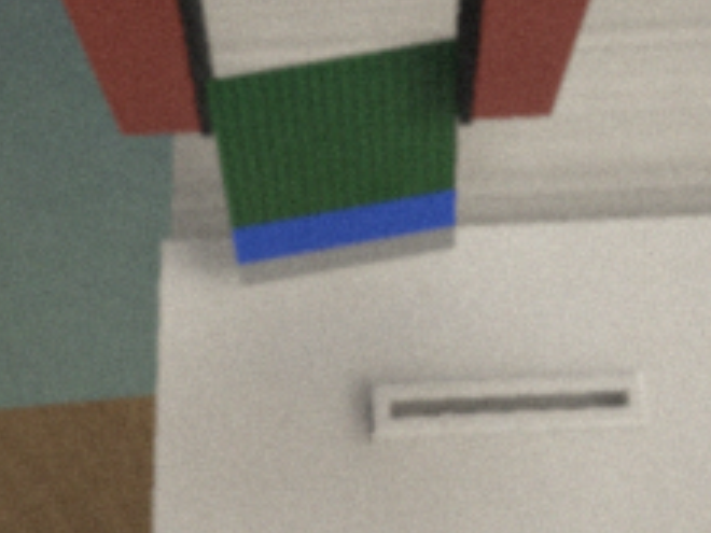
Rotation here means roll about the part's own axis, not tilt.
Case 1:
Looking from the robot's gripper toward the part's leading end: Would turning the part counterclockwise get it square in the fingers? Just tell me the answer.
no
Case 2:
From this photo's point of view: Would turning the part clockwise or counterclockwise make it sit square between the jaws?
clockwise
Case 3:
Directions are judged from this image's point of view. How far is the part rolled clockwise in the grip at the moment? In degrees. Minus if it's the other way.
-8.3
